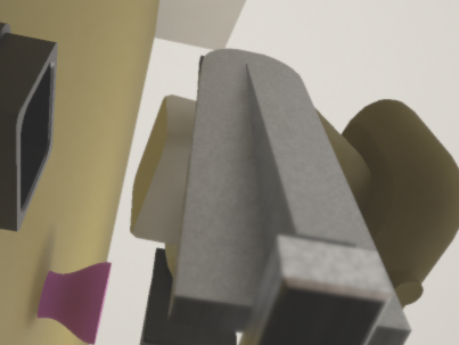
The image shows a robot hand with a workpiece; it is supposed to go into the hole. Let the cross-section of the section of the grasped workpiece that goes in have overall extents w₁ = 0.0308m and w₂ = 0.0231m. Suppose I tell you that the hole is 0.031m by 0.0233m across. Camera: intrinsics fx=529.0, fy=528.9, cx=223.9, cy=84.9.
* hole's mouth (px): (37, 136)
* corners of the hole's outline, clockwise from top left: (54, 55), (49, 149), (21, 218), (21, 119)
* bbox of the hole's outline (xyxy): [21, 55, 54, 218]
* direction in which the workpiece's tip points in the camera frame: [-0.93, -0.26, -0.26]
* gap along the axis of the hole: 26.4 mm
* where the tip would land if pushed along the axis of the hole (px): (36, 143)
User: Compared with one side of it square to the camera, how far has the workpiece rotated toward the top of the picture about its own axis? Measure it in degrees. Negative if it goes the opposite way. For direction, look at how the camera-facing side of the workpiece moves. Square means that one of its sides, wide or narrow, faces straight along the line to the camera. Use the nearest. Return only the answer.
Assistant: -35
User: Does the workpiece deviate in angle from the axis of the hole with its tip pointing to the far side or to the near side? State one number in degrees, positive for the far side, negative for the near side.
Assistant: -9
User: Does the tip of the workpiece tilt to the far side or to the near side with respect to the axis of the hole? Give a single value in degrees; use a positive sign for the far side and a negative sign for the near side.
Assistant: -9
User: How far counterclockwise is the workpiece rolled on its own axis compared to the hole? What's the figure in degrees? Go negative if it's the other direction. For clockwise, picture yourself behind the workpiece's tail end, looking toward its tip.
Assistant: -10
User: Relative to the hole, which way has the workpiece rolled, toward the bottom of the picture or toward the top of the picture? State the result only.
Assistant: up
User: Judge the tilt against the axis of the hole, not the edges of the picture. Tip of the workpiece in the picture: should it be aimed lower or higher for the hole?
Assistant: lower
